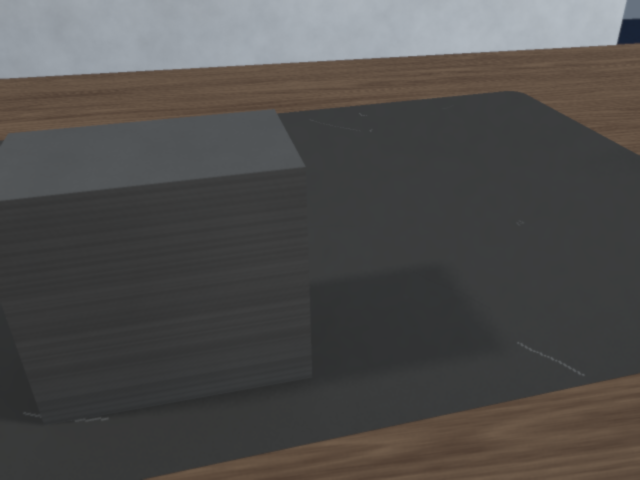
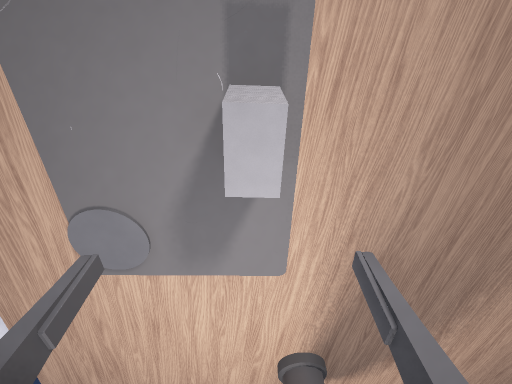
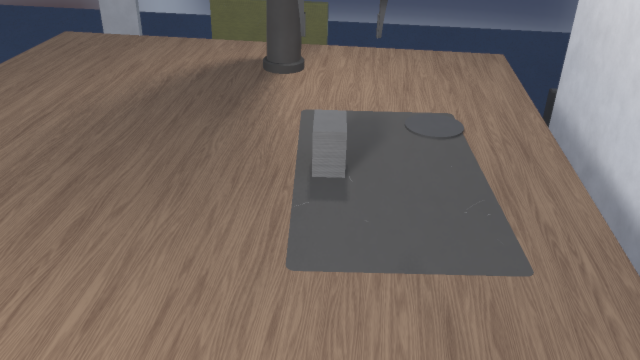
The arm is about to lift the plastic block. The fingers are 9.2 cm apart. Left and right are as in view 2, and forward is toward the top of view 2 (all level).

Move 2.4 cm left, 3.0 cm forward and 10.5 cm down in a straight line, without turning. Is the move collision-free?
Yes
